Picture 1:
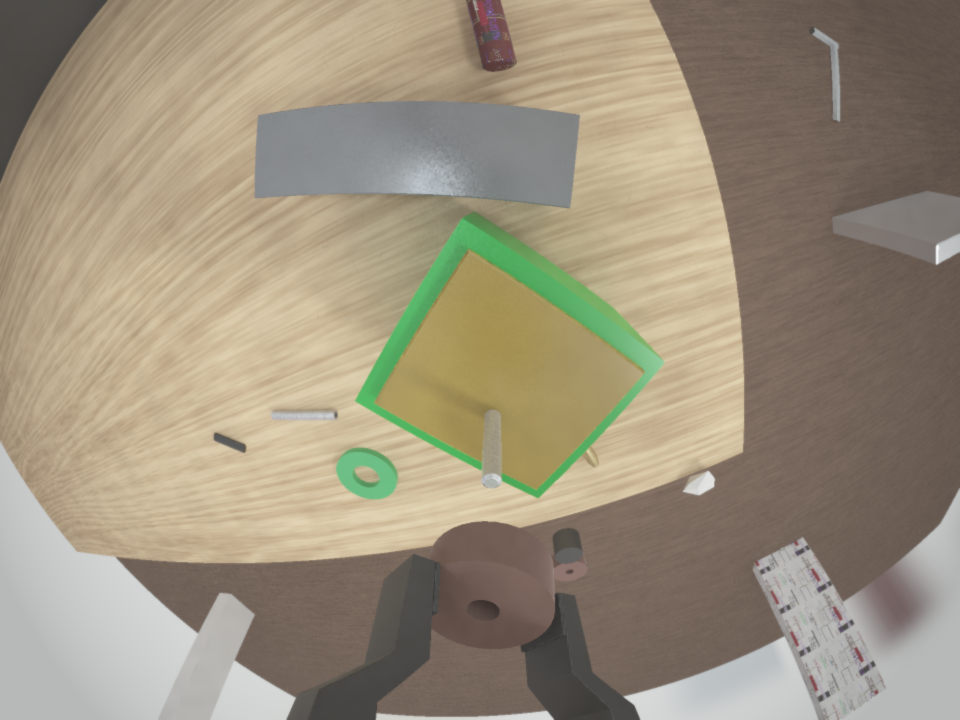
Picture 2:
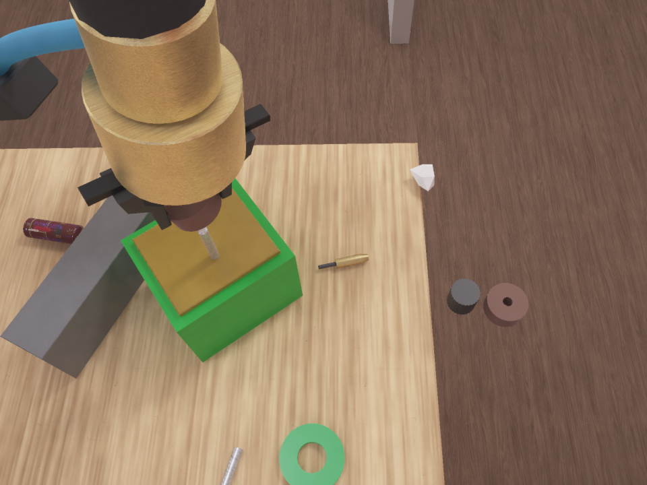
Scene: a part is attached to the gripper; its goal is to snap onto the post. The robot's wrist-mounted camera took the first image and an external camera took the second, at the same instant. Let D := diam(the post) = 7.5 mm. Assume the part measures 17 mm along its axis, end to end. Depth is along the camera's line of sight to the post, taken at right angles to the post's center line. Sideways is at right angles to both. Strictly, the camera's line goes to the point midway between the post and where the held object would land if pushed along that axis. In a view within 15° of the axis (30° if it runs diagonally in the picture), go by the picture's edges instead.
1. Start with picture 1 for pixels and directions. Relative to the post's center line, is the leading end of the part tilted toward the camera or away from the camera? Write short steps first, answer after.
Leading end at [490, 569]
10 mm back along its center line: [486, 592]
If it were straight, that would be at [489, 596]
The difference has a component of 3.6 px toward the camera
At about 1.7 px/mm, that's 3.6 / 1.7 = 2.1 mm
Its rear end leans asin(2.1 / 10) = 12° that way, so its leading end points away from the camera
Answer: Away
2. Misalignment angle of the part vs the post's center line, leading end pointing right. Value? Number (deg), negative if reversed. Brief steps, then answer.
Leading end at [490, 569]
10 mm back along its center line: [486, 592]
If it were straight, that would be at [489, 596]
The difference has a component of 3.4 px left
At about 3.55 px/mm, that's 3.4 / 3.55 = 1.0 mm
Its rear end leans asin(1.0 / 10) = 6° that way, so its leading end points right
Answer: 6
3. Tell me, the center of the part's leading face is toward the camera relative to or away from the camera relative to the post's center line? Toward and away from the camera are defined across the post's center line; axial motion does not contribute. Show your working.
Picture 1: leading end at [490, 569], post at [491, 483]
Picture 2: leading end at [196, 207], post at [202, 229]
Let g be the gap along the axis, d the offset away from picture 1's camera, and s the offset to the right in picture 1
s ≈ 0.4 mm
In picture 1 it looks 26.9 mm out along the axis: 0.68 g + 0.73 d = 26.9
In picture 2 it looks 15.4 mm out along the axis: 0.53 g - 0.64 d + 0.55 s = 15.4
Solving: g = 34.4 mm, d = 4.8 mm
Answer: Away
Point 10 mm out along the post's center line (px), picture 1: [490, 503]
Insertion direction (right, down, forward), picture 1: [0.04, -0.41, 0.91]
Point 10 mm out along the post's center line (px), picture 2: [199, 223]
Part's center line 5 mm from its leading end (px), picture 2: [193, 204]
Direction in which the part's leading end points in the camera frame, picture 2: [0.27, 0.43, 0.86]
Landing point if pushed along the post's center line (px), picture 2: [207, 231]
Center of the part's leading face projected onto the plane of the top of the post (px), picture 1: [492, 492]
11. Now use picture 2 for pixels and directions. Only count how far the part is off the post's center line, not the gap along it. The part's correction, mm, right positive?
-3.4 mm
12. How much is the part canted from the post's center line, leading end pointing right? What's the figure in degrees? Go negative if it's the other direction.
12
